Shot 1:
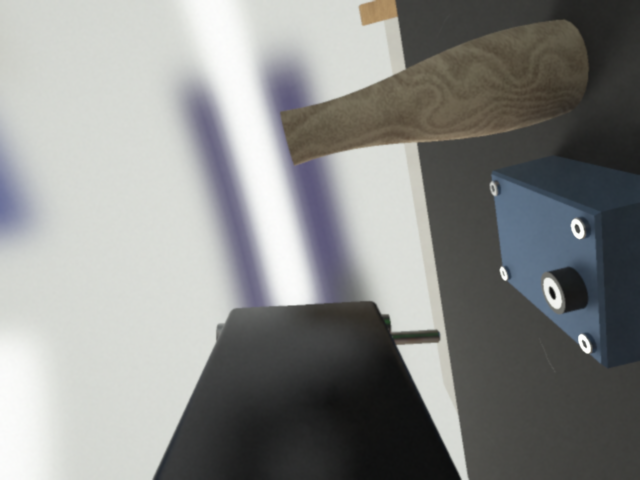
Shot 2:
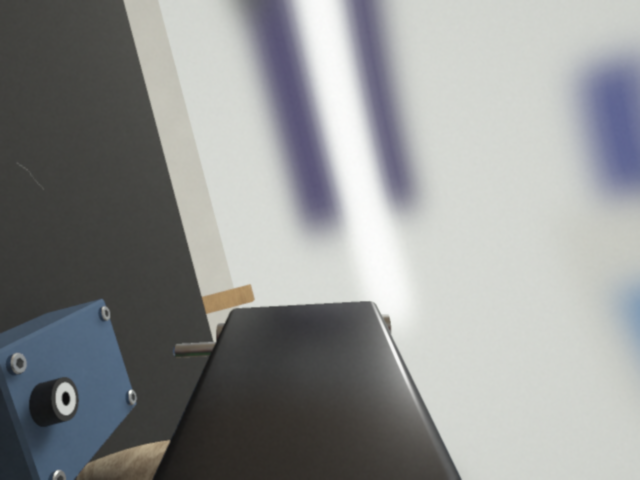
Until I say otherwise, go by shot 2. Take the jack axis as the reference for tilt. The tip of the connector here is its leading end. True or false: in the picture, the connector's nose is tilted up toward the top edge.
True
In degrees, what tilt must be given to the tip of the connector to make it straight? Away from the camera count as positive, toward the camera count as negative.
+3°
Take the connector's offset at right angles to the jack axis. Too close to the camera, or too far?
Too close.
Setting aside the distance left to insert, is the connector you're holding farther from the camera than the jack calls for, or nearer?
Nearer
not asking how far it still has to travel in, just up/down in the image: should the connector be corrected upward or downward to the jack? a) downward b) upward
a
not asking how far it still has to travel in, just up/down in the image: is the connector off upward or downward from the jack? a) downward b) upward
b
